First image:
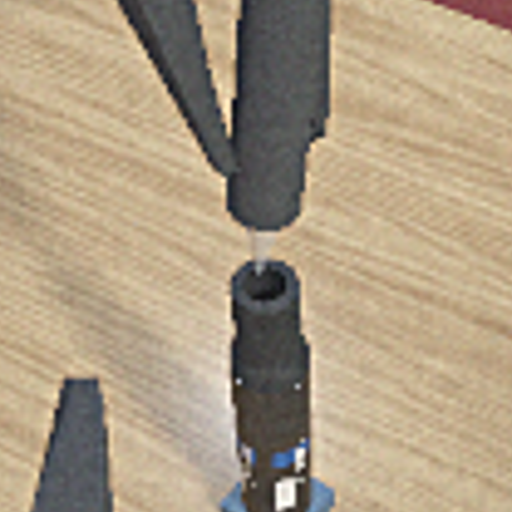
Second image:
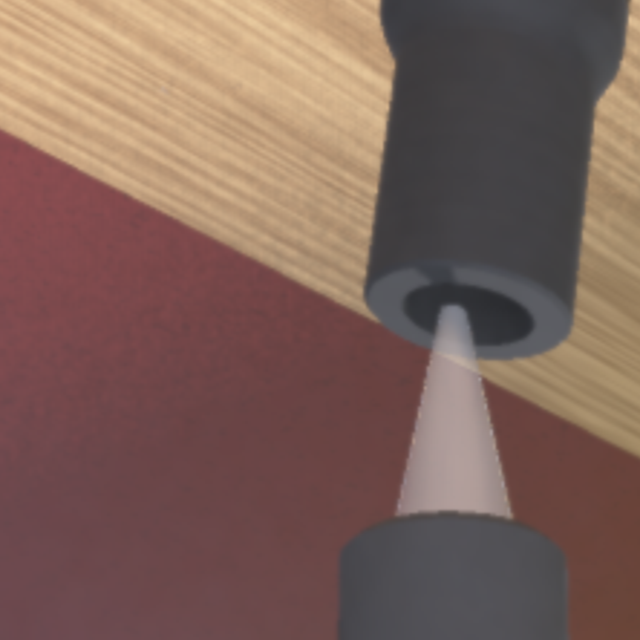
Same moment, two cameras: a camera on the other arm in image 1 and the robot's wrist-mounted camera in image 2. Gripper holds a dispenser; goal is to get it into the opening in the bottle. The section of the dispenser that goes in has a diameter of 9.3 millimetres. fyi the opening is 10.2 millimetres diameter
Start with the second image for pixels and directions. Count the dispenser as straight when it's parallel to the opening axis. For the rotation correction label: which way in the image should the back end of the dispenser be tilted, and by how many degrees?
Left, 6°
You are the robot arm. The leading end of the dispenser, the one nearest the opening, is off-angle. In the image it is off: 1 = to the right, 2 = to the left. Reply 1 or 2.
2
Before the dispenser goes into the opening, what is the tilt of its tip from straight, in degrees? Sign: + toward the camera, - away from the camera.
-2°
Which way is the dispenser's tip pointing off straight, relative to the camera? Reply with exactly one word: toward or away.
away
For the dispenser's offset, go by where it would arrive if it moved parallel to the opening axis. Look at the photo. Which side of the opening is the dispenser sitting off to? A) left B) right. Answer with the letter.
A
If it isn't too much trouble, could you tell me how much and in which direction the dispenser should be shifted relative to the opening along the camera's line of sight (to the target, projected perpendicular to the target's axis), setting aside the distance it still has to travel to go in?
3.0 mm away from the camera
